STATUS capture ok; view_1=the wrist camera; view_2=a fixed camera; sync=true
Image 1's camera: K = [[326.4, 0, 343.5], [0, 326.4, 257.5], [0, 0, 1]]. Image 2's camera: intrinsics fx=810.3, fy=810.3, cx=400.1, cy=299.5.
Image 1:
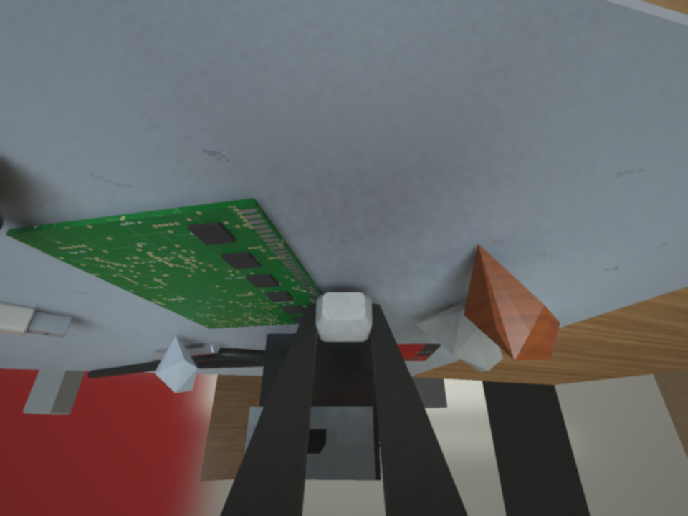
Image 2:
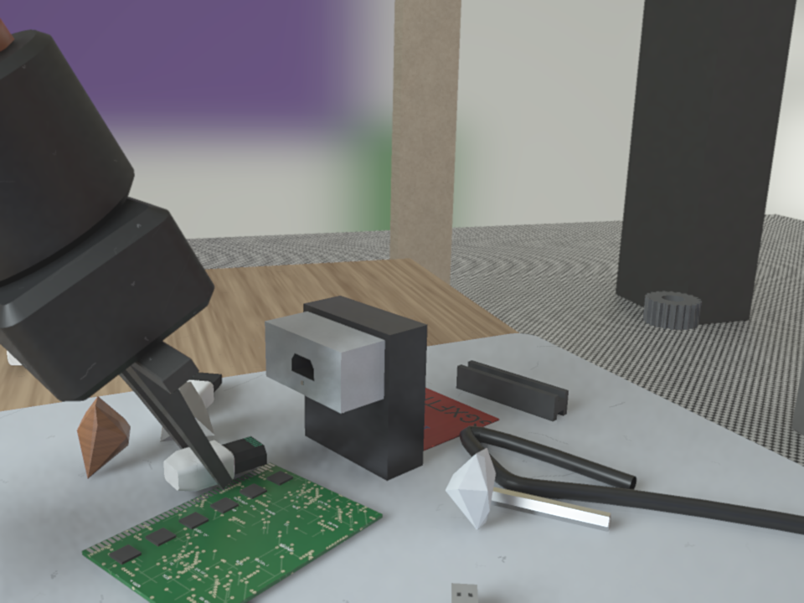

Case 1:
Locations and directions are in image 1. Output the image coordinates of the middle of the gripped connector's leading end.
(344, 335)
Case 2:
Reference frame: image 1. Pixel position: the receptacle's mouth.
(306, 441)
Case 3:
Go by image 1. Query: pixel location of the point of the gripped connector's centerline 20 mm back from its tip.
(344, 321)
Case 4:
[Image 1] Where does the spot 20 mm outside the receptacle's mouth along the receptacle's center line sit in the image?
(297, 443)
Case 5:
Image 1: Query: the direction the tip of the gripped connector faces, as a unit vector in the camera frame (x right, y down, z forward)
[0.00, 0.45, 0.89]
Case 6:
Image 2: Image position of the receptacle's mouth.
(302, 366)
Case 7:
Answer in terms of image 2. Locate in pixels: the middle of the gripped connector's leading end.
(258, 448)
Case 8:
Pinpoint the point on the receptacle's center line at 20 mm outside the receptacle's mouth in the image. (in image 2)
(260, 378)
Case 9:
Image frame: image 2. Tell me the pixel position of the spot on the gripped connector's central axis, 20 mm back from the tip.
(214, 462)
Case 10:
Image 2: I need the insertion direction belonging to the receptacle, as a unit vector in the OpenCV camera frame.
[0.73, -0.17, 0.66]
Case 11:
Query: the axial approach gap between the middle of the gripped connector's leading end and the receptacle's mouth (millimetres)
12.0
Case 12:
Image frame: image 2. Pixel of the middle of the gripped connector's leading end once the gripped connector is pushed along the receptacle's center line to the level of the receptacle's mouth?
(282, 440)
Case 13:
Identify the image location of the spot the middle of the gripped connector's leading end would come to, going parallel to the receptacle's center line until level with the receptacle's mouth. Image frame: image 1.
(345, 342)
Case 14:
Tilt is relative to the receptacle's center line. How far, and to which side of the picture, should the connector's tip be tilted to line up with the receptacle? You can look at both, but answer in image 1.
4° to the right
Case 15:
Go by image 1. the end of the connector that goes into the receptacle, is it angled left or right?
left
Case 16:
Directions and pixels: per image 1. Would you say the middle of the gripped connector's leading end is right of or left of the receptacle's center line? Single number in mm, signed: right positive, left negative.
+15.1
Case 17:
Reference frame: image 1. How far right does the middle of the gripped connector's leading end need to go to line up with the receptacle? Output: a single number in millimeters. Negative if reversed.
-15.1
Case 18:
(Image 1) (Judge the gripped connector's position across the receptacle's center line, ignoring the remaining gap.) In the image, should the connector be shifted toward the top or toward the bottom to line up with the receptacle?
Toward the bottom
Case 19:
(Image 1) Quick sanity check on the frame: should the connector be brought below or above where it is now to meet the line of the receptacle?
Below
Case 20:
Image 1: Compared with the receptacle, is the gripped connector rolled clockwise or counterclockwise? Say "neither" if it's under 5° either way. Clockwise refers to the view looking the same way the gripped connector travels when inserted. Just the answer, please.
neither
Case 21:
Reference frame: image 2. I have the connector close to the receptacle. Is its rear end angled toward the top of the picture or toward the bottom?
Top
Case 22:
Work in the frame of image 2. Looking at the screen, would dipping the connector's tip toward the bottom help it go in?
No
